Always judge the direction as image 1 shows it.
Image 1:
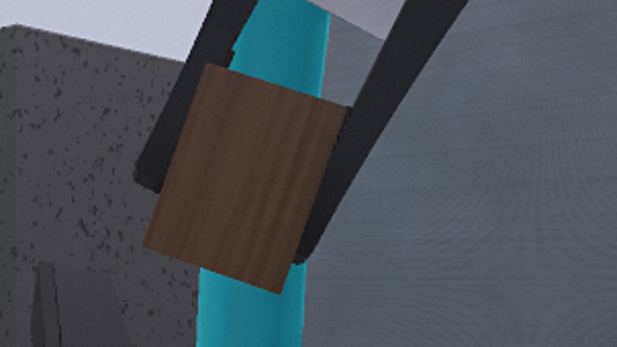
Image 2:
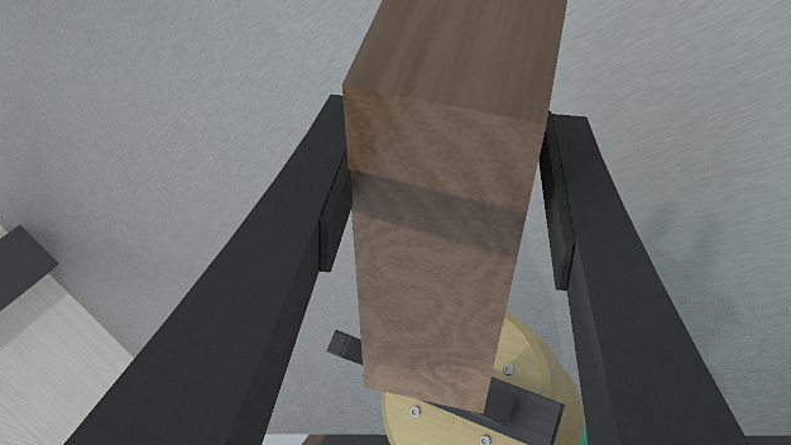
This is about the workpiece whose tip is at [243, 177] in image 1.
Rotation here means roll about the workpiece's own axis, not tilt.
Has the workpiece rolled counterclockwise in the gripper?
Yes

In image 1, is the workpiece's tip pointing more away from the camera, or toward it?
Toward

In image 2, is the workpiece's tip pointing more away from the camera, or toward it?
Away
